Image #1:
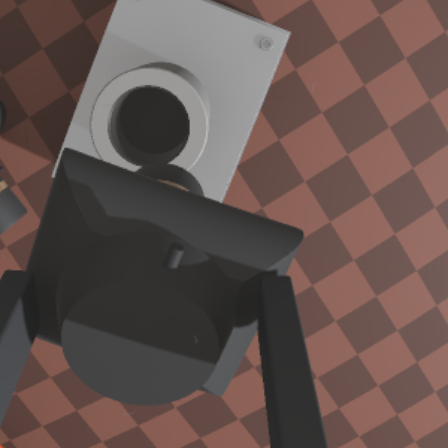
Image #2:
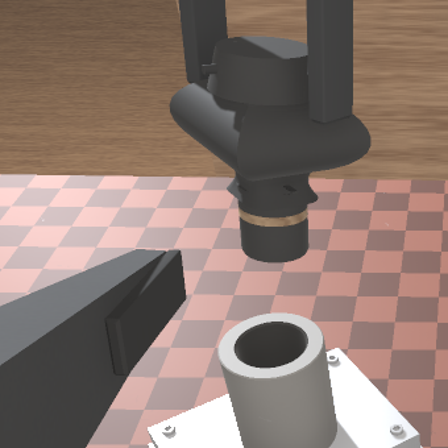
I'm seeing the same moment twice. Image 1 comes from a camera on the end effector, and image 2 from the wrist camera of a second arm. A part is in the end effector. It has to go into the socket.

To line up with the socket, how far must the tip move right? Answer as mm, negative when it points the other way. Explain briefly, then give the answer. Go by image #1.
Tip at (163, 200), socket at (148, 126)
Gap along the axis ≈ 24.2 mm
Pushed straight in, it lands at (170, 178)
Its miss has a component of 21.8 px right
Scale that way ≈ 3.75 px/mm
Offset = 21.8 / 3.75 = 5.8 mm
Answer: -5.8

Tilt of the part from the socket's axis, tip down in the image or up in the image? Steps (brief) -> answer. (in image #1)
Tip at (163, 200)
50 mm back along its center line: (143, 324)
If it were straight, that would be at (136, 276)
The difference has a component of 49.1 px down in the image
At about 5.69 px/mm, that's 49.1 / 5.69 = 8.6 mm
Its back end leans asin(8.6 / 50) = 10° that way, so its tip points up in the image
Answer: up

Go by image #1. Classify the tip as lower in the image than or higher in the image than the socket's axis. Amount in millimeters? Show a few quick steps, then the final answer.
Tip at (163, 200), socket at (148, 126)
Gap along the axis ≈ 24.2 mm
Pushed straight in, it lands at (170, 178)
Its miss has a component of 51.1 px down in the image
Scale that way ≈ 3.7 px/mm
Offset = 51.1 / 3.7 = 13.8 mm
Answer: 13.8 mm lower

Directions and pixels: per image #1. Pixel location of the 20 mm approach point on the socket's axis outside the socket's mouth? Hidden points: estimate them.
(139, 138)

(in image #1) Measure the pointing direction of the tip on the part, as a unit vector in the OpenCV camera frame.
[0.00, -0.20, 0.98]

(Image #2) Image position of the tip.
(275, 249)

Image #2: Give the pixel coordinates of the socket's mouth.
(271, 344)

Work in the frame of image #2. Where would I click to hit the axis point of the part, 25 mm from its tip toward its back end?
(271, 166)

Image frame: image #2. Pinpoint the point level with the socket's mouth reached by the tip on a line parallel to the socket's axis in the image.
(287, 314)

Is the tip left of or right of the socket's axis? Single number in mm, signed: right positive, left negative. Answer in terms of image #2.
6.6

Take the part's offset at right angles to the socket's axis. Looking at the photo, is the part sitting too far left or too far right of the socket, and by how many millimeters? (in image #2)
Too far right, 6.6 mm
